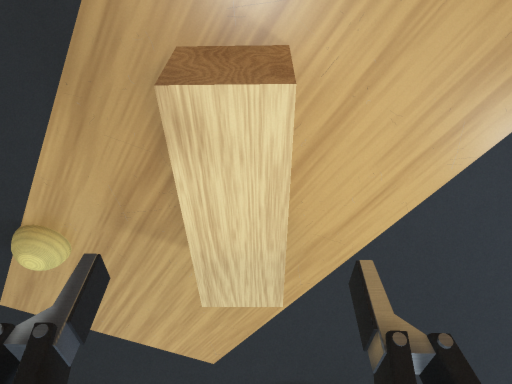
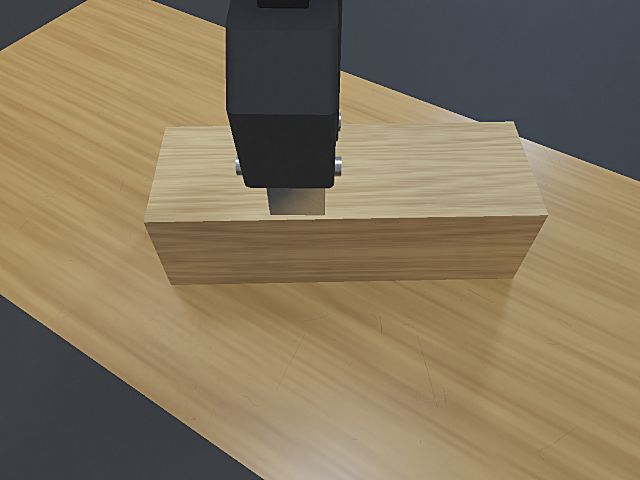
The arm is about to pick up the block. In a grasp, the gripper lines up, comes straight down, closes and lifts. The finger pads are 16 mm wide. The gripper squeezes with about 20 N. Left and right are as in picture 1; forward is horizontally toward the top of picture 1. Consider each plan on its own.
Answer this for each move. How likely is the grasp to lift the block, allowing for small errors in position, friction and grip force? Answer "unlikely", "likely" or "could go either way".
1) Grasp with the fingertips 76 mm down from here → likely
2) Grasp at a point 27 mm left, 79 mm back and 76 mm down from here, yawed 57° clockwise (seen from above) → unlikely
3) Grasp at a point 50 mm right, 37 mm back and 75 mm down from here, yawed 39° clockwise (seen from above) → unlikely
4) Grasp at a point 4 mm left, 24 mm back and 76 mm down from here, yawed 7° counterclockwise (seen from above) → likely
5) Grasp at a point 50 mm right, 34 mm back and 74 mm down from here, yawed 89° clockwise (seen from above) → unlikely
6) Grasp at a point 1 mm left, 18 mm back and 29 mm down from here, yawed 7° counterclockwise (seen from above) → unlikely
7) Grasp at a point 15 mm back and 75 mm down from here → likely
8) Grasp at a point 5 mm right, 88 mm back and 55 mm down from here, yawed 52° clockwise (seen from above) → unlikely
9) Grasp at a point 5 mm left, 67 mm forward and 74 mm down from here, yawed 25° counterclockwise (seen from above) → unlikely
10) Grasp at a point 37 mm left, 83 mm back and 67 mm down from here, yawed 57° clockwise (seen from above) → unlikely
